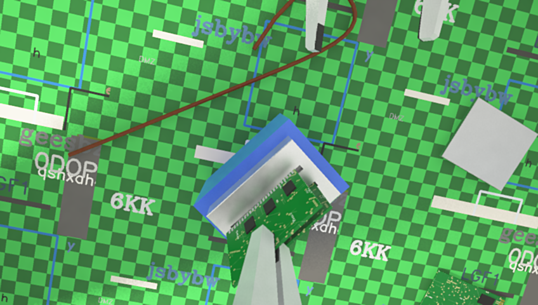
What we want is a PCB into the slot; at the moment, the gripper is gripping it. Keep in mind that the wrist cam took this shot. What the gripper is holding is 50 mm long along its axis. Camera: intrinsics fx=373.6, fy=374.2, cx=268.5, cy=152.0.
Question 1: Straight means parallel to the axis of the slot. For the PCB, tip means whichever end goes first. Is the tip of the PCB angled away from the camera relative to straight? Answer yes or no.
no
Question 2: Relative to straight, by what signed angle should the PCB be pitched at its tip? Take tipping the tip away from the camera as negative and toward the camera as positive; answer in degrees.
-7.1°
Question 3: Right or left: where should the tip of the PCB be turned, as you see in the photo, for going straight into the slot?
right
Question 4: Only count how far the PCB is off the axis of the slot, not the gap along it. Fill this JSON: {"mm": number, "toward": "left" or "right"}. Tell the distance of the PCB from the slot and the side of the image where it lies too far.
{"mm": 3.6, "toward": "left"}
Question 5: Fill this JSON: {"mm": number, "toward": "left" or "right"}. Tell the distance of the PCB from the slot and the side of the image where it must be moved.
{"mm": 3.6, "toward": "right"}
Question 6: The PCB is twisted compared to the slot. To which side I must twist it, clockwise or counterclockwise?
Clockwise
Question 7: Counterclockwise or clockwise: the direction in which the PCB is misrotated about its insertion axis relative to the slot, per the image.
counterclockwise
